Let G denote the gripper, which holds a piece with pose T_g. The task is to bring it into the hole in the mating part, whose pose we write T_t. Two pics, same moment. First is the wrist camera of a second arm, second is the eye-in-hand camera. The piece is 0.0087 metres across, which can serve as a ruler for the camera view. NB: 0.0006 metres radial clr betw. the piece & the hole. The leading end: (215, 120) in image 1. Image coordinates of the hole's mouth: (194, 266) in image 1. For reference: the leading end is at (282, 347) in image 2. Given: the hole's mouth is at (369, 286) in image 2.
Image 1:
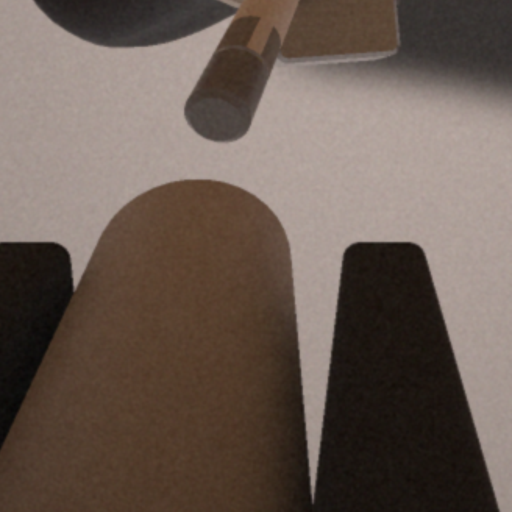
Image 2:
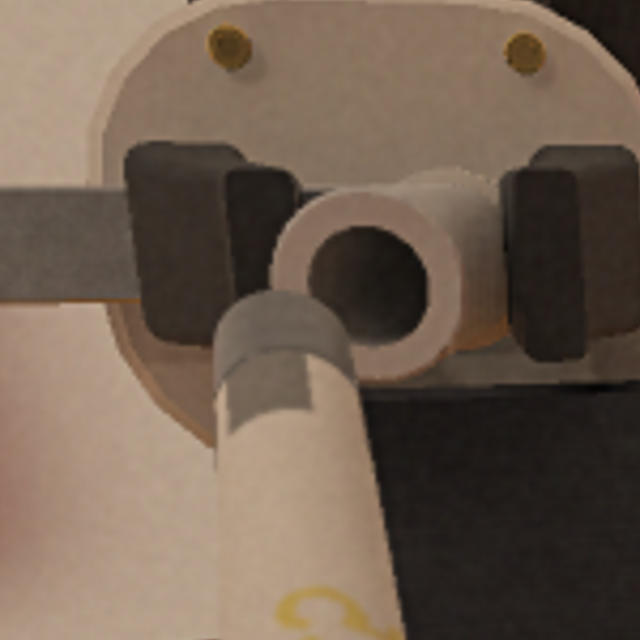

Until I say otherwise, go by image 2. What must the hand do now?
Swing the piece's tail end 13° left and 16° up in the image, pivoting on its leading end. Move the piece 2.2 mm up in the image. Then guide it straight in.
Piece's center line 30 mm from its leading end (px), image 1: (265, 14)
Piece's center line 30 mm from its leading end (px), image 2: (304, 549)
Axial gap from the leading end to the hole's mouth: 30.2 mm
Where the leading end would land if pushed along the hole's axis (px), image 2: (370, 313)
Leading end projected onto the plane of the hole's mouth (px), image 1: (191, 242)
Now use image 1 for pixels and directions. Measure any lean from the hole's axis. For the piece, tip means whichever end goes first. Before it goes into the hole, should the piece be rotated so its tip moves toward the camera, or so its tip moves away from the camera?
It should be rotated so its tip moves toward the camera.
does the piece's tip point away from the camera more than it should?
yes
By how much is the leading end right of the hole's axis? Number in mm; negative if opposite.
-0.6
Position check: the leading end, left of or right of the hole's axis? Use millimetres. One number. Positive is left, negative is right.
0.6
